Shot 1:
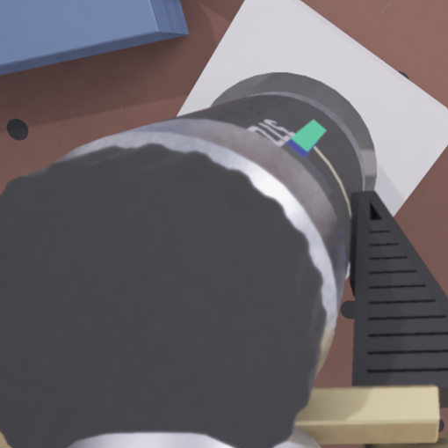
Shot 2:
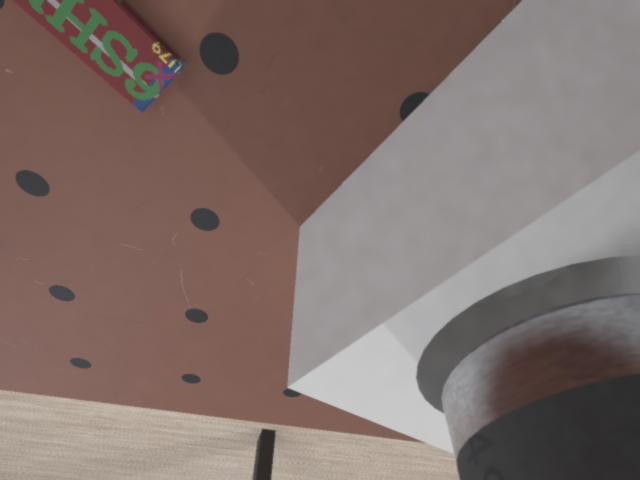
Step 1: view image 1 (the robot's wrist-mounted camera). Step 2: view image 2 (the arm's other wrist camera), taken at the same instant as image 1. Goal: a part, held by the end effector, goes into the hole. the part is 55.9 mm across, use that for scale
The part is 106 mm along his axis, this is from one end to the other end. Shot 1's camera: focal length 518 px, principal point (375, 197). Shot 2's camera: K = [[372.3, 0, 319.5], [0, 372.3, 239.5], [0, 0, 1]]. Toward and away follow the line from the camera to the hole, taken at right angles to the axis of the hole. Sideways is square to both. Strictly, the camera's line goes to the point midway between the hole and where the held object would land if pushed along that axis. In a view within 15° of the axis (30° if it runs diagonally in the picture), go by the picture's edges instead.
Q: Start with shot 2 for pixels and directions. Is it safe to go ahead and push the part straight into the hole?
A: Yes. It's lined up and straight, so guide it straight in.
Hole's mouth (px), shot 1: (284, 167)
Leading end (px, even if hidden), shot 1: (282, 175)
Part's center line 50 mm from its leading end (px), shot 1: (240, 221)
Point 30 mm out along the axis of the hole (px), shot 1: (262, 189)
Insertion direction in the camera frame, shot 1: [0.04, -0.27, 0.96]
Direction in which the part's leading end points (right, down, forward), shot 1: [0.03, -0.26, 0.96]
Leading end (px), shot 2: (579, 377)
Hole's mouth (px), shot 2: (565, 363)
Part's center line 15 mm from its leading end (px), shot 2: (623, 457)
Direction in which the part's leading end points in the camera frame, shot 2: [0.02, -0.65, 0.76]
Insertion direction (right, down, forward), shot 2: [0.01, -0.65, 0.76]
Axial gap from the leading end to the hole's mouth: 4.3 mm
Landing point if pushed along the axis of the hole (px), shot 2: (568, 358)
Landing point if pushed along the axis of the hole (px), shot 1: (285, 172)
